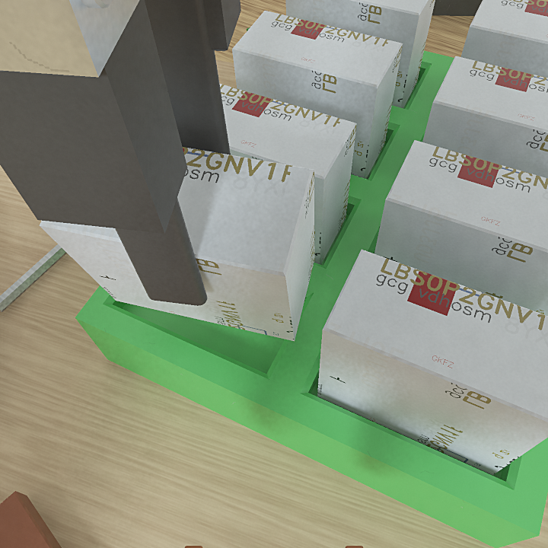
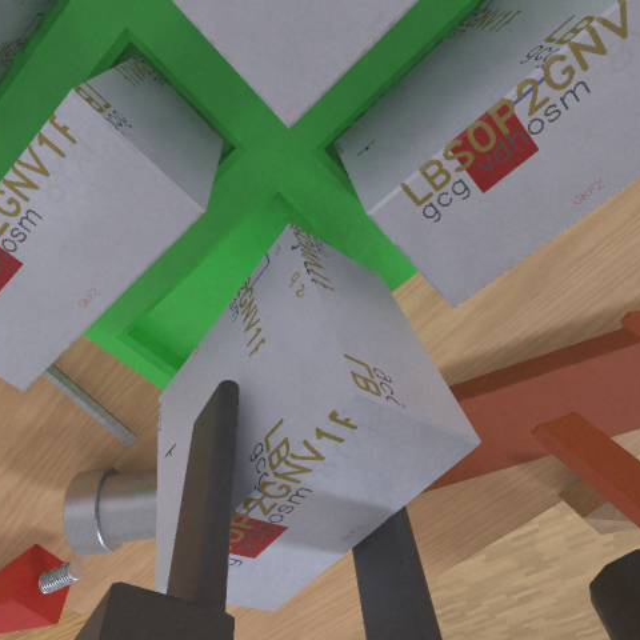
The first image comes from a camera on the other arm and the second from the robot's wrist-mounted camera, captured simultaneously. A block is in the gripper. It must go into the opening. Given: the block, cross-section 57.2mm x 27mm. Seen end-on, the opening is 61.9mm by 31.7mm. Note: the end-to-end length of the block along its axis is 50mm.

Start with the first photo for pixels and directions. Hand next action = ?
Tilt the block's tail end 4.5 degrees right and 8.6 degrees farther from the camera, pivoting on its leading end. Twist it 11.2 degrees clockwise, as seen from its tail end. Shift the block 4 mm left and 7 mm farther from the camera. Then slide it straight in.

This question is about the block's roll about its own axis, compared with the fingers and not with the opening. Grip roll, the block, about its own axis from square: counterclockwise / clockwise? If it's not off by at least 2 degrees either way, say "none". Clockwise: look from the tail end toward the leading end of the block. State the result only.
Clockwise
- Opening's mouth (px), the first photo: [208, 298]
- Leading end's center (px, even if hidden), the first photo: [215, 280]
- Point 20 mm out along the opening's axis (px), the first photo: [198, 266]
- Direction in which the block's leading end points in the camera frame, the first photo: [0.07, 0.39, 0.92]
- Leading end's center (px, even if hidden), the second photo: [264, 338]
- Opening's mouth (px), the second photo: [238, 307]
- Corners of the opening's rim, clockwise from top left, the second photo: [125, 337], [278, 193], [358, 275], [205, 396]
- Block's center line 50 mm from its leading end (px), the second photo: [307, 523]
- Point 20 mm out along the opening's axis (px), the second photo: [234, 348]
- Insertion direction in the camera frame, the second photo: [-0.01, -0.54, 0.84]
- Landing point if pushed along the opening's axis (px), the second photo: [264, 296]
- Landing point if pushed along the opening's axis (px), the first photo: [223, 312]
